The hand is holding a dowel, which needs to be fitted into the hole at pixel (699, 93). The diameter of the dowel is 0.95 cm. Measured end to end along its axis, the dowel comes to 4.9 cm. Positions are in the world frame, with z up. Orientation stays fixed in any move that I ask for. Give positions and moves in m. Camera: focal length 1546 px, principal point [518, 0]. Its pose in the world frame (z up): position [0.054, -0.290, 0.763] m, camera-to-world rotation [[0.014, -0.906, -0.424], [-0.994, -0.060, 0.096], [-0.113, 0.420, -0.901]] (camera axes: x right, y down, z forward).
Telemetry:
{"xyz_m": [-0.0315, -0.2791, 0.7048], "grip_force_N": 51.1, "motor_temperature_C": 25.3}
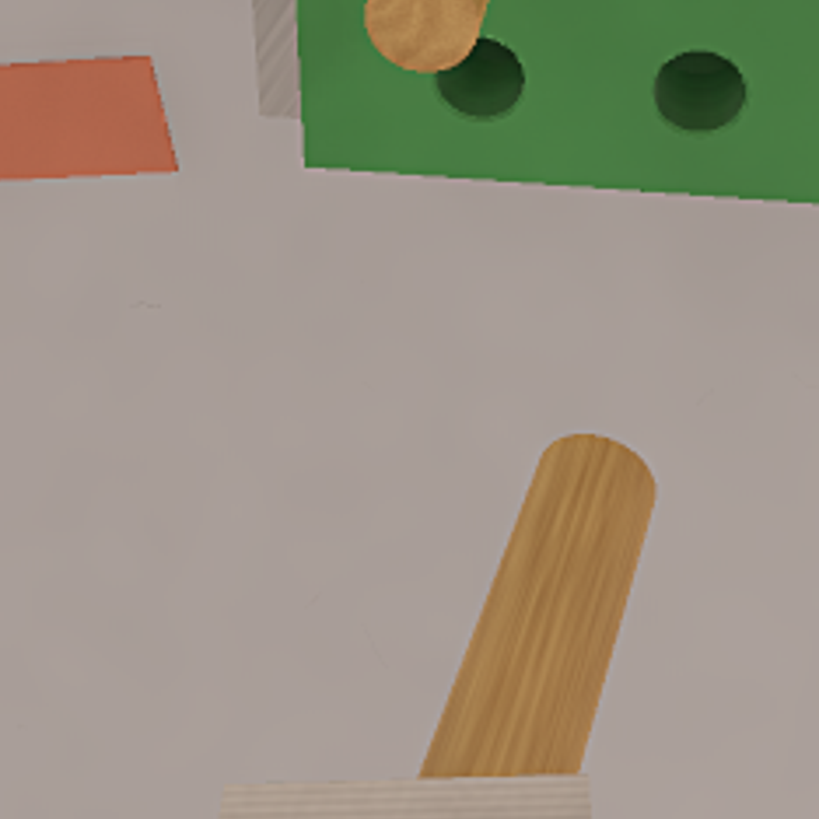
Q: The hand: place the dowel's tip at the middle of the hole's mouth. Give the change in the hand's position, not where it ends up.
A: [0.0057, -0.0072, -0.0542]
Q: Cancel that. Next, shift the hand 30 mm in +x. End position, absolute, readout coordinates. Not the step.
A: [-0.0015, -0.2791, 0.7048]
